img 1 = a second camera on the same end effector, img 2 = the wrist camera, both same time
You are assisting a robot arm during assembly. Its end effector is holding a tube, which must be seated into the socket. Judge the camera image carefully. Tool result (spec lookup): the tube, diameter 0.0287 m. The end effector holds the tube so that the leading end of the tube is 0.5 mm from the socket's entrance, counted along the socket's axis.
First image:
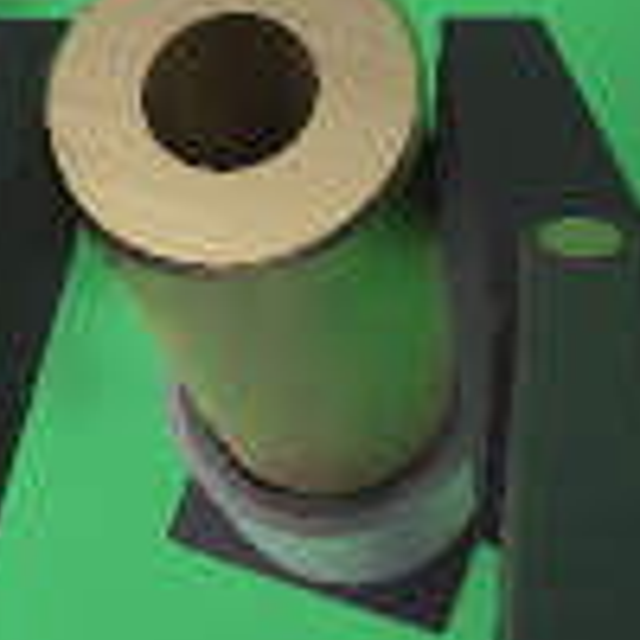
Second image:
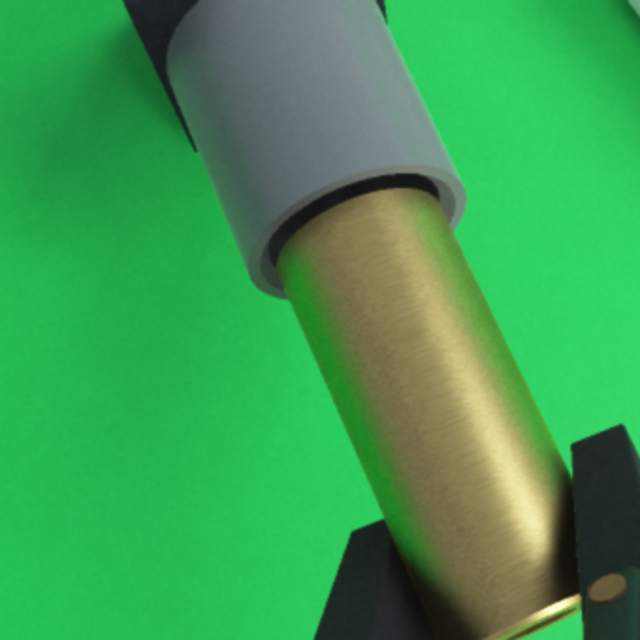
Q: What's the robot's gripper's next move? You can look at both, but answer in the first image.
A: It's lined up and straight, so slide it straight in.
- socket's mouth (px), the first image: (324, 374)
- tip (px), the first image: (327, 370)
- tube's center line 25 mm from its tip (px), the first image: (300, 296)
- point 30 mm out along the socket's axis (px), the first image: (294, 289)
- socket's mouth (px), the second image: (360, 238)
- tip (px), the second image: (360, 242)
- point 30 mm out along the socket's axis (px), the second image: (431, 398)
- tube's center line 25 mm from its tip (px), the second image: (421, 374)
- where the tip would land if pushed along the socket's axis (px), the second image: (359, 239)
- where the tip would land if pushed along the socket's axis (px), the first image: (327, 372)
